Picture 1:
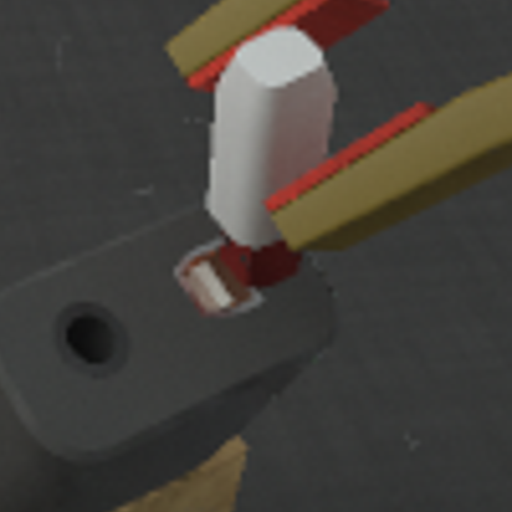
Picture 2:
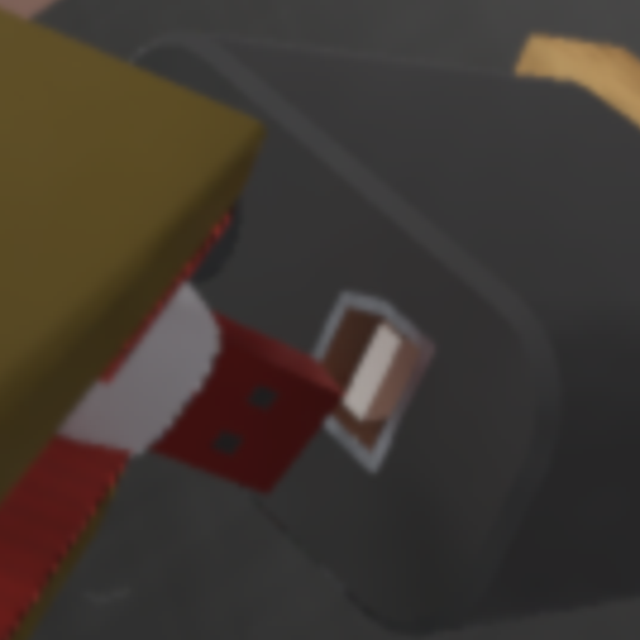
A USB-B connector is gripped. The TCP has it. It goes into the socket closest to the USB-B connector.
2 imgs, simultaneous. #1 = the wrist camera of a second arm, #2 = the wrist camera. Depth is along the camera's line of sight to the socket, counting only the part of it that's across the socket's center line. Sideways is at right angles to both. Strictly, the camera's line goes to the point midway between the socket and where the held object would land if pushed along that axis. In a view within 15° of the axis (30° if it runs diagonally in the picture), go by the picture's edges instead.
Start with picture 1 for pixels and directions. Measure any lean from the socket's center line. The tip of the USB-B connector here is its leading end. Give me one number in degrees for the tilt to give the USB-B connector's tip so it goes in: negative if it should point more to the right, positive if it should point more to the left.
+19°
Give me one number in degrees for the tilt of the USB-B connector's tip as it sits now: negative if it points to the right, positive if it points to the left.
-19°
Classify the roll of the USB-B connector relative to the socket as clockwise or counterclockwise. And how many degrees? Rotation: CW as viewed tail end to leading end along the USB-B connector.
1° clockwise
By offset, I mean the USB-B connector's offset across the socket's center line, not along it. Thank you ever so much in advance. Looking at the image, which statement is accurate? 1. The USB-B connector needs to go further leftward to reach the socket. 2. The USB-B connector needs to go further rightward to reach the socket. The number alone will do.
1
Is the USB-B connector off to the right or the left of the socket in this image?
The right
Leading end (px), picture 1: [256, 263]
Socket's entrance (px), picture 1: [215, 282]
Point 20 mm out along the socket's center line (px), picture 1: [275, 213]
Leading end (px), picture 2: [285, 414]
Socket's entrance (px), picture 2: [363, 371]
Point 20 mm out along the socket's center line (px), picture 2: [123, 380]
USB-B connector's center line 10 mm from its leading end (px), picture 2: [169, 366]
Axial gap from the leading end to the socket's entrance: 8 mm
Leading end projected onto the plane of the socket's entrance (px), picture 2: [369, 410]
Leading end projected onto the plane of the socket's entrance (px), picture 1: [234, 288]
